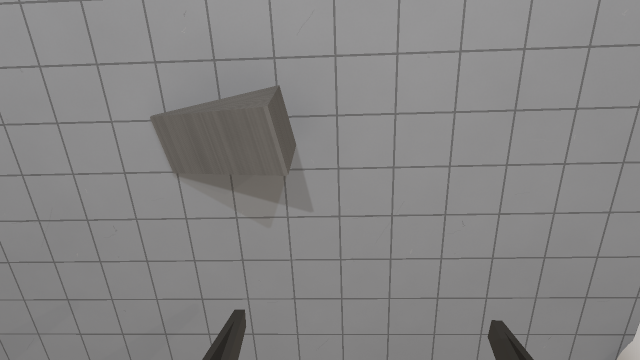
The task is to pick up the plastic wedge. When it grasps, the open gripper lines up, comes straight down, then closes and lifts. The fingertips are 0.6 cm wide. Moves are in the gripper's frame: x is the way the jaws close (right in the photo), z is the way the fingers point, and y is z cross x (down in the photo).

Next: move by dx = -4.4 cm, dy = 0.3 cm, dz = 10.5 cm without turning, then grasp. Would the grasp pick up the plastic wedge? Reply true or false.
false

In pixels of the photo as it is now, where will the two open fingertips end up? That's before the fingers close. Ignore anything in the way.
(200, 169) and (333, 174)

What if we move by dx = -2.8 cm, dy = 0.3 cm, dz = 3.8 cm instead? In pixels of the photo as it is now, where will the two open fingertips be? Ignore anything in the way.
(188, 247) and (373, 254)

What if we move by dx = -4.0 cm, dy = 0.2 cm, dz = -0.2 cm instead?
(98, 324) and (339, 334)

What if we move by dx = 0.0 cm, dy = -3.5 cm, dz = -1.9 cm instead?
(216, 250) and (552, 262)

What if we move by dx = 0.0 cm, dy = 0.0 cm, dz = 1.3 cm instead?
(254, 287) and (476, 296)

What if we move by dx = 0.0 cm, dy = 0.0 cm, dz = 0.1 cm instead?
(247, 316) and (490, 326)

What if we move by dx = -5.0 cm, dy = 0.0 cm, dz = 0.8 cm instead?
(82, 292) and (307, 301)
